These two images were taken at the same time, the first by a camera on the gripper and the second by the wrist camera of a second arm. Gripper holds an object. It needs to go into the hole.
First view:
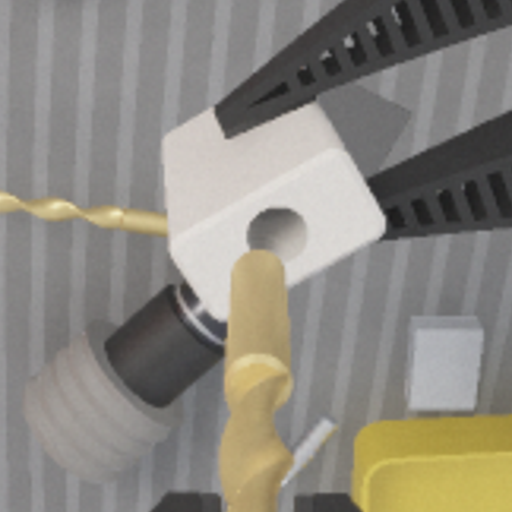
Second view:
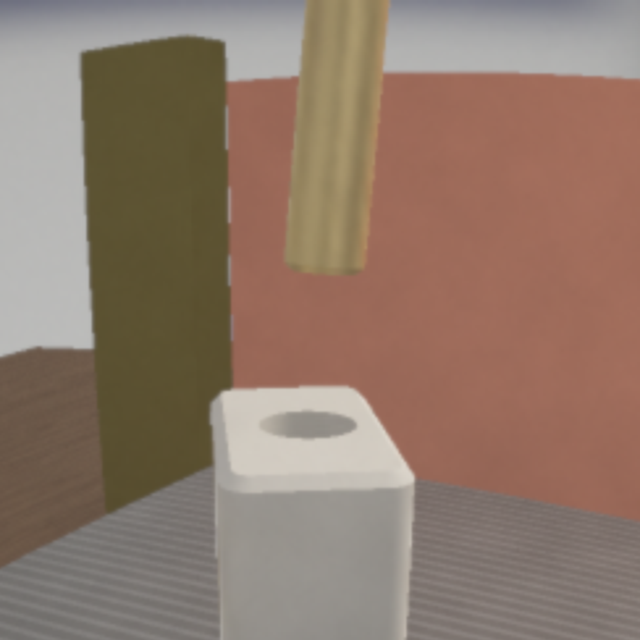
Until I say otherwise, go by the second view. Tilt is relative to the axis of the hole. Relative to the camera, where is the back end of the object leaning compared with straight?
Away from the camera
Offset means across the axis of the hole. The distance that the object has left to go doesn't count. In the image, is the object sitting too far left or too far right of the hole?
Right
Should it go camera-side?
Yes.
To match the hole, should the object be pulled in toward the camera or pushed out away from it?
Pulled in
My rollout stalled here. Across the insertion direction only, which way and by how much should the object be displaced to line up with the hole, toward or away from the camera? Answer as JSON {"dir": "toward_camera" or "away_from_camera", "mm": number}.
{"dir": "toward_camera", "mm": 5.0}
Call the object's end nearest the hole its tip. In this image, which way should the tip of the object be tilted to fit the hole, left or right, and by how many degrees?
Right, 4 degrees
